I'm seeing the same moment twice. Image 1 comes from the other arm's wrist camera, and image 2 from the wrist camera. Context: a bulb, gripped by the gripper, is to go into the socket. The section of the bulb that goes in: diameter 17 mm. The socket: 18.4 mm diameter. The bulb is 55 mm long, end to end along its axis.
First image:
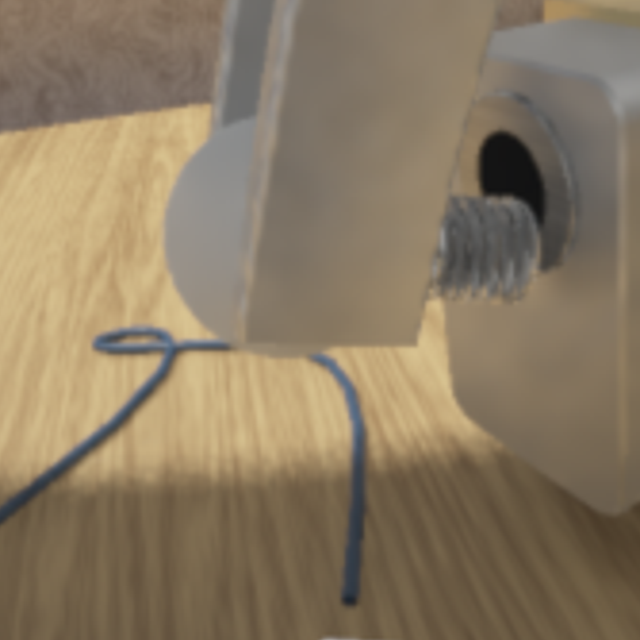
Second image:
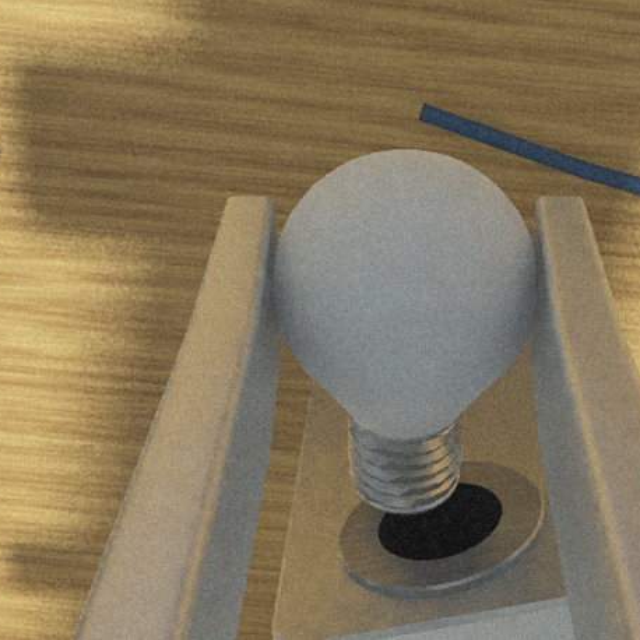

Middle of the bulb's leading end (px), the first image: [516, 251]
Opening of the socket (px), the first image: [510, 185]
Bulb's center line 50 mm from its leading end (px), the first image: [200, 229]
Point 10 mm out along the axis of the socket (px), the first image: [459, 201]
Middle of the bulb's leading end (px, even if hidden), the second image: [405, 474]
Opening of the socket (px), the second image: [439, 520]
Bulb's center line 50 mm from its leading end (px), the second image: [405, 208]
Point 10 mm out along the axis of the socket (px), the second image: [424, 462]
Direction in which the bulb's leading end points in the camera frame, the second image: [0.00, 0.77, 0.64]
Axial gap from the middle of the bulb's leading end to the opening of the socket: 3 mm
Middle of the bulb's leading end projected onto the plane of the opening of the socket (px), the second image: [409, 489]
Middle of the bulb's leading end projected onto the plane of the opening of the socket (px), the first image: [530, 246]
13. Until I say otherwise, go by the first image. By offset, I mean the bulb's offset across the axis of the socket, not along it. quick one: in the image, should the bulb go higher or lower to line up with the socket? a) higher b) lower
a
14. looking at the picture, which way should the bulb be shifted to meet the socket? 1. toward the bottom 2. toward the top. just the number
2
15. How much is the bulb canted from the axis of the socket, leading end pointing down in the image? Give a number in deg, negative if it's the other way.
20
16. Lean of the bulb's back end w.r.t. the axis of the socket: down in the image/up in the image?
Up
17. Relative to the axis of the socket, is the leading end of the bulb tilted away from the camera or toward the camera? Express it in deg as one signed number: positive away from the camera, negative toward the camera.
-4
